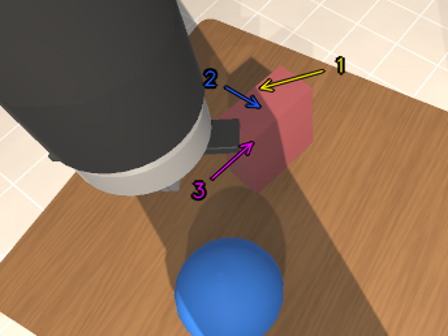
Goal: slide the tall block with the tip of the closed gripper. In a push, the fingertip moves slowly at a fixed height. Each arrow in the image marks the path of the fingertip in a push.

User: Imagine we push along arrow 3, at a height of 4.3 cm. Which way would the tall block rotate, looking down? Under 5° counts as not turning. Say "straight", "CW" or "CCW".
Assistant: straight
